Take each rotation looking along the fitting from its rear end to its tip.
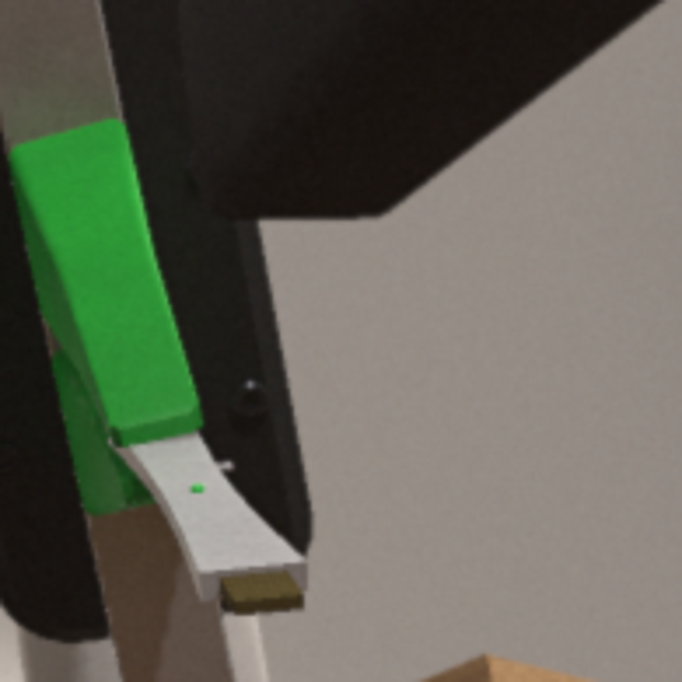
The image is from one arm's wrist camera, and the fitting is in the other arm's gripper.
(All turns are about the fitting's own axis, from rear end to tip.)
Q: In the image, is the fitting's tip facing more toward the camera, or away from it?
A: Toward
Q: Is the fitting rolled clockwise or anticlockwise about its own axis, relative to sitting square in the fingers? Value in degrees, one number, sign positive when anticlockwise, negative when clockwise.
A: 8
